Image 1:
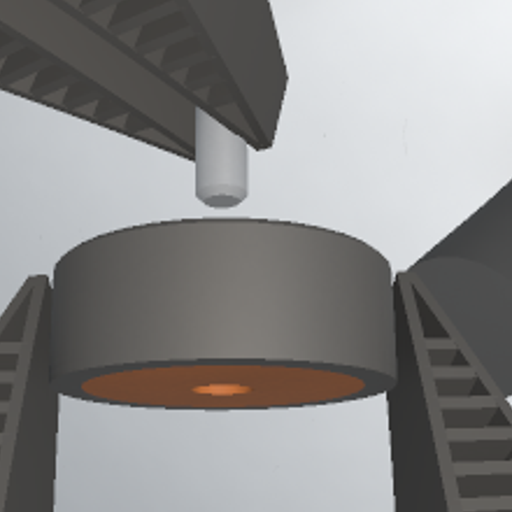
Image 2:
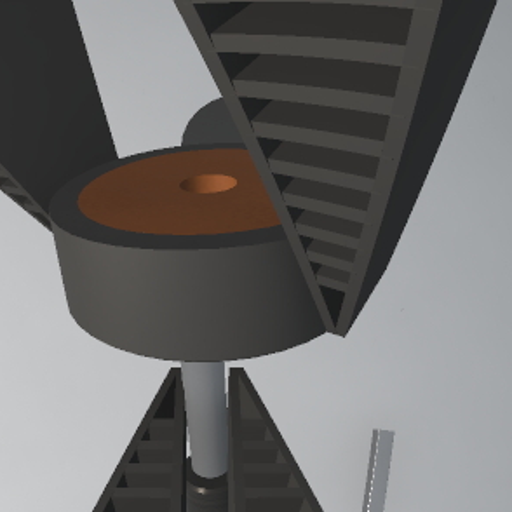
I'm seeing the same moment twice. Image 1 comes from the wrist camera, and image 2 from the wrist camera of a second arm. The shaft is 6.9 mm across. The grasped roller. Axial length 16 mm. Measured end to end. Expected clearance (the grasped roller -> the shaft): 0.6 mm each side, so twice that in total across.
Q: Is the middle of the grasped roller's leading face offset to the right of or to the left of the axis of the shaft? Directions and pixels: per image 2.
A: Right
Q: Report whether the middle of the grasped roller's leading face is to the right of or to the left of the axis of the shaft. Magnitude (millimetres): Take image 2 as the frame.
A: 3 mm right
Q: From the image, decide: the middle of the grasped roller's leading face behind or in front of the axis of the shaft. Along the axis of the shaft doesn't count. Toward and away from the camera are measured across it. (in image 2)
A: Behind
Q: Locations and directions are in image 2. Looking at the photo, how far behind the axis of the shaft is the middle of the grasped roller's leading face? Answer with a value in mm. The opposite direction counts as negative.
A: +3
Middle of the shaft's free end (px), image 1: (221, 201)
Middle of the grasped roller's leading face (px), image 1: (222, 274)
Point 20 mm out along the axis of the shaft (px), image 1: (223, 351)
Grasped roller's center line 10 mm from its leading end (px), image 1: (222, 347)
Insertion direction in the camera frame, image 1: [-0.01, -0.98, 0.19]
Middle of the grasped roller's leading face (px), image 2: (214, 280)
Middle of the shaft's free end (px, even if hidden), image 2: (200, 340)
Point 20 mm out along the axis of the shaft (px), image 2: (190, 220)
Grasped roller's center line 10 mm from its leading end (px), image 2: (210, 219)
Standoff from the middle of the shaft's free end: 9 mm
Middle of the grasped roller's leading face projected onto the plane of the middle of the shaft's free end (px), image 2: (217, 327)
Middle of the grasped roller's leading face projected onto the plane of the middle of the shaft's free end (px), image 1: (221, 213)
